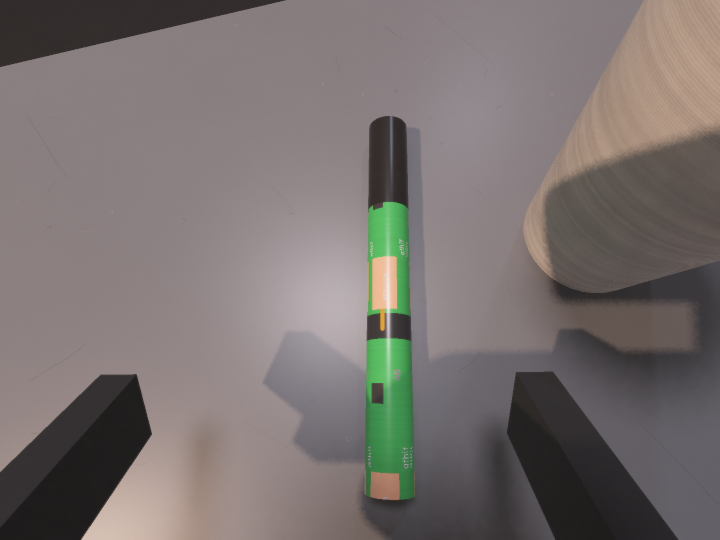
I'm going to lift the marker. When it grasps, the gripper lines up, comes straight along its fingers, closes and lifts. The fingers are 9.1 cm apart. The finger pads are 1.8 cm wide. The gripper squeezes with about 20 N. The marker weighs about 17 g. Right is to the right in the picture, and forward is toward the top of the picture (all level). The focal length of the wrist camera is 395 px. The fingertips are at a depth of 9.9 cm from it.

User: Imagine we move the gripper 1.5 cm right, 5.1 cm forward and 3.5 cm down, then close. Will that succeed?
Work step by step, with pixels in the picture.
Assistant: Open fingertips: (259, 260) and (500, 257)
Their height above the table: 1.1 cm
Way in: clear.
The fingers overlap it by 1.5 cm from their tips.
Width at the pads: 1.5 cm
Once gripped, the pads press on it head-on.
Weight: about 17 g
Center of mass: (388, 282)
The pads can hold that.
Answer: Yes.

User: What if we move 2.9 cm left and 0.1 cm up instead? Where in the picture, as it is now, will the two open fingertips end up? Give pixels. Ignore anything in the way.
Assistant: (31, 402) and (393, 400)

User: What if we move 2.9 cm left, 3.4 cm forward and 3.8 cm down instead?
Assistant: (140, 306) and (384, 304)
